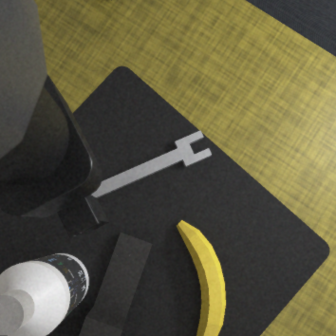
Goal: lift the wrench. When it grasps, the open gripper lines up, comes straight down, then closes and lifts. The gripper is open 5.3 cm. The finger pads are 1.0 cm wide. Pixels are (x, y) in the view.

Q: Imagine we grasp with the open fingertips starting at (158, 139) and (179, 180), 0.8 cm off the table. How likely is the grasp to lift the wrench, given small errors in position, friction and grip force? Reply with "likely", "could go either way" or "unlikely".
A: could go either way
